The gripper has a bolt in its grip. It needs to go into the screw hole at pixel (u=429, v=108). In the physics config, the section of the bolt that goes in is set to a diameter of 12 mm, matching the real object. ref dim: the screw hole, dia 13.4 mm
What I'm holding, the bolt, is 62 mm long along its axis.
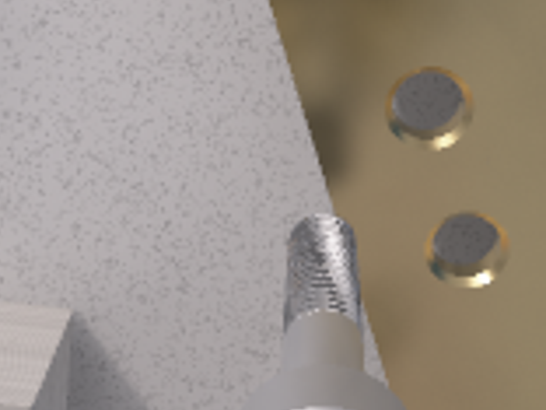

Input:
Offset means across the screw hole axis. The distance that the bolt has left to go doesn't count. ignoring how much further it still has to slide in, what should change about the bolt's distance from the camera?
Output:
make it closer
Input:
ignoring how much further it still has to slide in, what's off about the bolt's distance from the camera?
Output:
it's too far
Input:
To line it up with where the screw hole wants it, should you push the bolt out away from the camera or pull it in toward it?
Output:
Pull in
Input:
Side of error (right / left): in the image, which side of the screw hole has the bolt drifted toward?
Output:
Left
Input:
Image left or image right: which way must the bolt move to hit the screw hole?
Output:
Image right
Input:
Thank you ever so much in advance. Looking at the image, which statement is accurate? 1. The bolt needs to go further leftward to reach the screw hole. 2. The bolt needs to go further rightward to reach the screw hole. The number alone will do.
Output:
2
